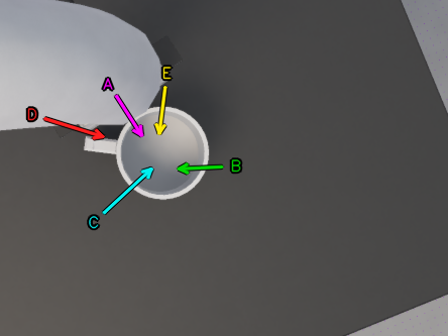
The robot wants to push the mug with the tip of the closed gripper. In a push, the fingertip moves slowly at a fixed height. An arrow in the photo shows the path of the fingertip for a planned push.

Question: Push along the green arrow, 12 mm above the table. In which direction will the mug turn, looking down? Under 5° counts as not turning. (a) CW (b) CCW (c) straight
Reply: a
